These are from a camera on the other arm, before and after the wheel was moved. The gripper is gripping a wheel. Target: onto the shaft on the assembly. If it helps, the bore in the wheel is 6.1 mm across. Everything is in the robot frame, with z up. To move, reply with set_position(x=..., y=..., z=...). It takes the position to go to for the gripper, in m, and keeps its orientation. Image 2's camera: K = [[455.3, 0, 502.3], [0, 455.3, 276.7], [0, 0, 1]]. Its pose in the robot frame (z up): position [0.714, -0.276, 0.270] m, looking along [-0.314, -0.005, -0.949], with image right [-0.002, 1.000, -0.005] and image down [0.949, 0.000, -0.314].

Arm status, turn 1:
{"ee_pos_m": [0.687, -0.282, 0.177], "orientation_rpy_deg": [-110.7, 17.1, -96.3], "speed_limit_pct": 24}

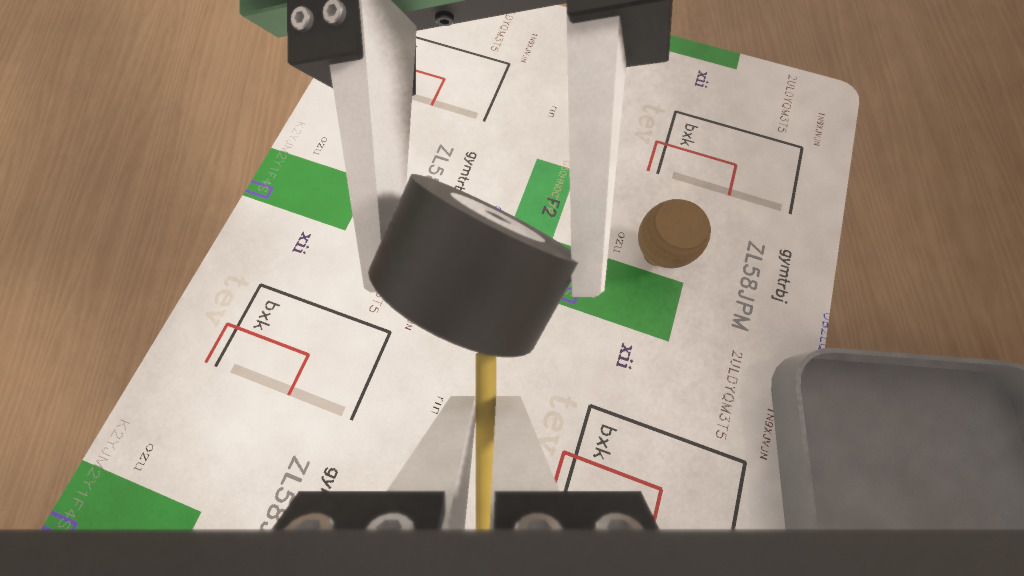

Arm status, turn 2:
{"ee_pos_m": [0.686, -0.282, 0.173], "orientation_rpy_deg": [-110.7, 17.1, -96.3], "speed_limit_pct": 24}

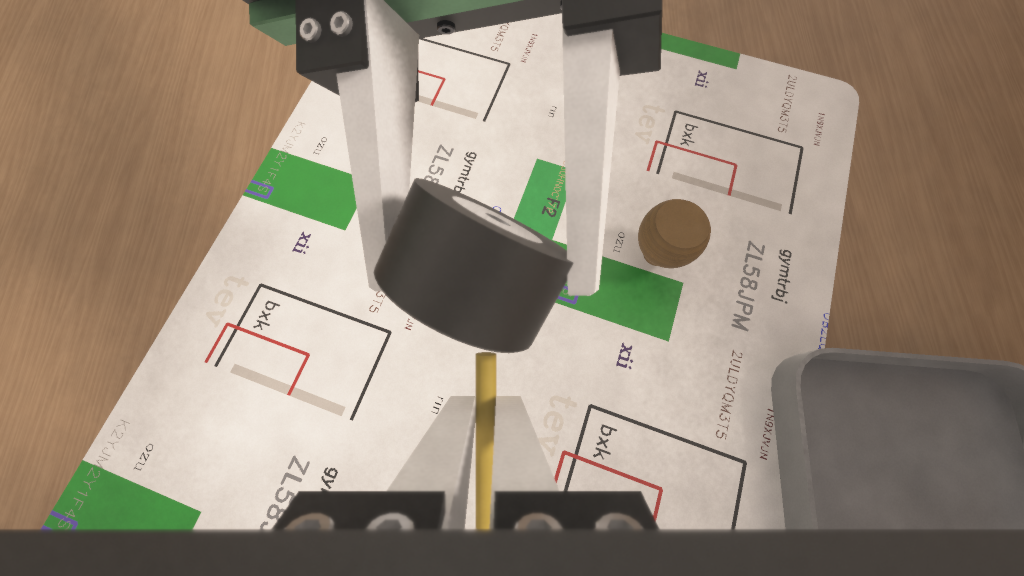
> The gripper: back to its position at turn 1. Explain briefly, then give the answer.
Now at [0.686, -0.282, 0.173]
Move by [0.001, 0.000, 0.004]
x: 0.686 + 0.001 = 0.687
y: -0.282 + 0.000 = -0.282
z: 0.173 + 0.004 = 0.177
=> set_position(x=0.687, y=-0.282, z=0.177)
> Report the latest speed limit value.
24%
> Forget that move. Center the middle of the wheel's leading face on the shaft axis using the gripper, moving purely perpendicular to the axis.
set_position(x=0.686, y=-0.275, z=0.172)
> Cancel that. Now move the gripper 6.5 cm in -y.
set_position(x=0.686, y=-0.347, z=0.173)
